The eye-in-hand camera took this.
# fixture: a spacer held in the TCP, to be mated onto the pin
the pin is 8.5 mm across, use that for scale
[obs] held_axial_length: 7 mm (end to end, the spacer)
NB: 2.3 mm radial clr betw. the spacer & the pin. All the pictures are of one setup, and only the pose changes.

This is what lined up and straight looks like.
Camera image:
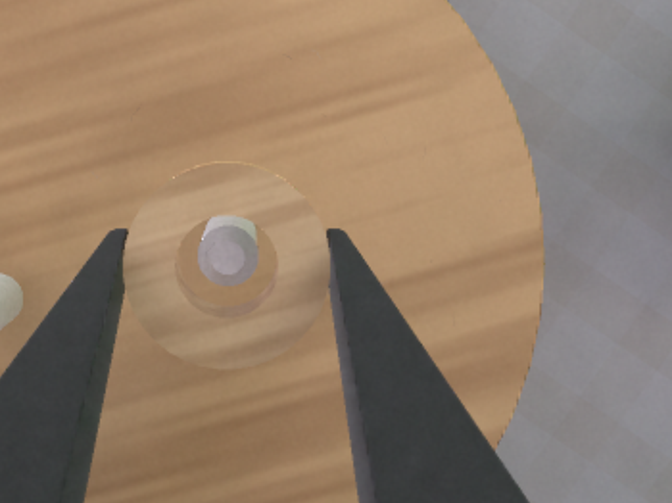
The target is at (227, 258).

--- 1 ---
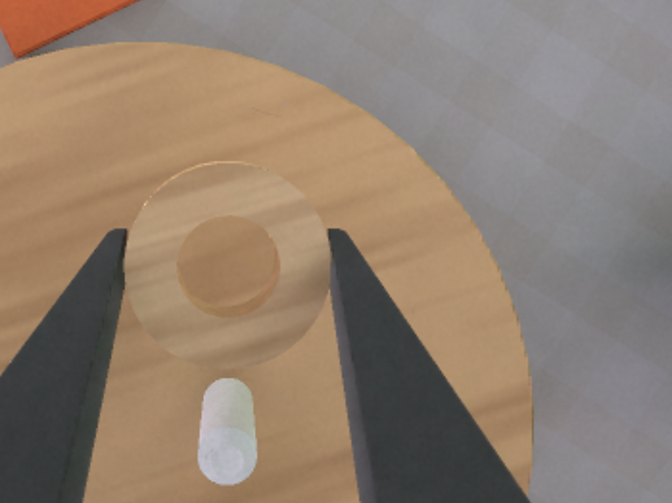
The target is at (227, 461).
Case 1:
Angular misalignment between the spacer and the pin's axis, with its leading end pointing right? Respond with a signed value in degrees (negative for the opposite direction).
-3

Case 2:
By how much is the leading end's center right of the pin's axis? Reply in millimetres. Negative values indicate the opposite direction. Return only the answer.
-1

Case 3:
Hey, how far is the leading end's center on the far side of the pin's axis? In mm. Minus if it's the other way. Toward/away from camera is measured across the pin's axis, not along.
-29
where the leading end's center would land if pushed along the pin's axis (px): (226, 255)
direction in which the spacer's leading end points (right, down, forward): [-0.07, -0.06, 1.00]

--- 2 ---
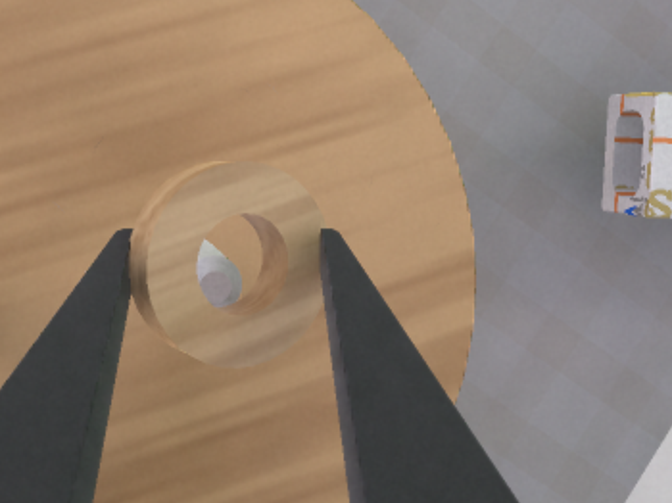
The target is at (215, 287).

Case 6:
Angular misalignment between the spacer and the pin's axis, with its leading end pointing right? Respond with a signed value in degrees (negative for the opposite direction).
-17

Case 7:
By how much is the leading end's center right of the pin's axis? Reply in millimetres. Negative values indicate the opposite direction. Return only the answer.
0

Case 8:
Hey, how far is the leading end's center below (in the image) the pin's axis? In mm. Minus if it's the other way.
-5
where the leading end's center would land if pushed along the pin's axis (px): (213, 253)
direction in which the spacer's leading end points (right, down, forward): [-0.45, -0.02, 0.89]
